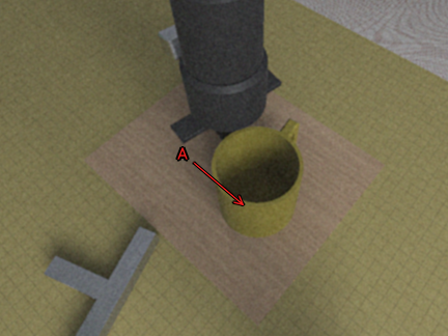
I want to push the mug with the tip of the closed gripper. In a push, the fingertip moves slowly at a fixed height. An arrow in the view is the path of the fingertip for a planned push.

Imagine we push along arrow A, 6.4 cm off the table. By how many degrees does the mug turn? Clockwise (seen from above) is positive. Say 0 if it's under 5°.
-41
